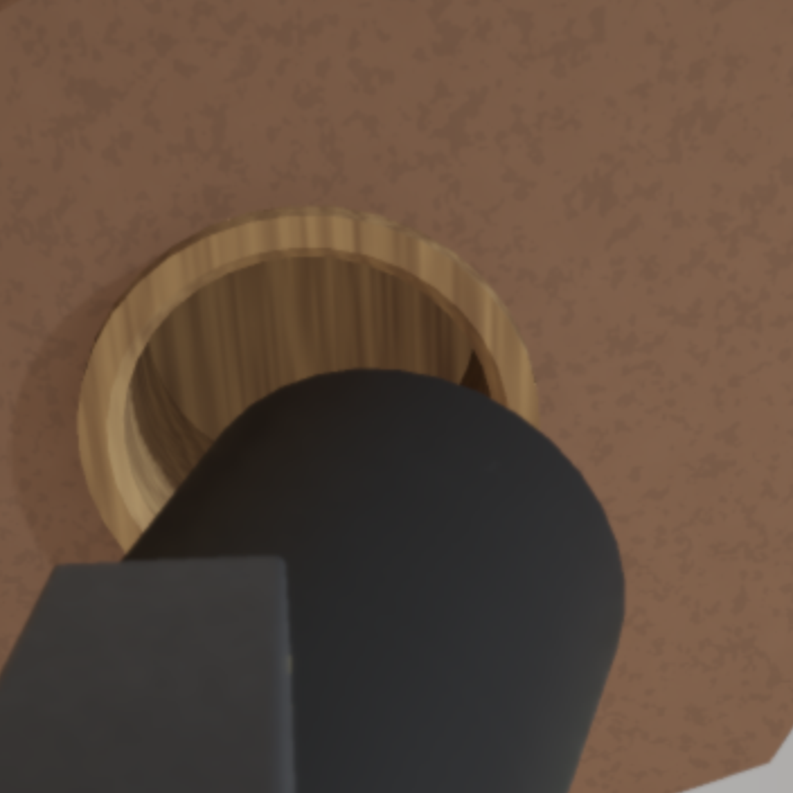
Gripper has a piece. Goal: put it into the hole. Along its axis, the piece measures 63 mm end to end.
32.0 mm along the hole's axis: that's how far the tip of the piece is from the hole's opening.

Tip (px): (396, 581)
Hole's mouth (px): (307, 443)
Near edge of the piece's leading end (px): (400, 370)
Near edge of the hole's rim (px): (303, 263)
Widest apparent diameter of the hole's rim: 372 px
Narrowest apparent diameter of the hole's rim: 334 px
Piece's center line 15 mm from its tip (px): (325, 712)
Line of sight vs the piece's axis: 36°
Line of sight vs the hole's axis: 28°
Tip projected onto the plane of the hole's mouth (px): (386, 365)
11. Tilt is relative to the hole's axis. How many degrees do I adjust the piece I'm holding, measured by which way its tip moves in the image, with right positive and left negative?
-18°
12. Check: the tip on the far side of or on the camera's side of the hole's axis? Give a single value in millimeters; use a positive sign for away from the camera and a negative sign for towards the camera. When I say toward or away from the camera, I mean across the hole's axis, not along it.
-6.8
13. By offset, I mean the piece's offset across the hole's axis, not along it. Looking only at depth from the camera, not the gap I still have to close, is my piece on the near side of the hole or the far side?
It's on the near side.
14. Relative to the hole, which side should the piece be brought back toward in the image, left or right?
Left
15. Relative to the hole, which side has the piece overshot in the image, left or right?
Right
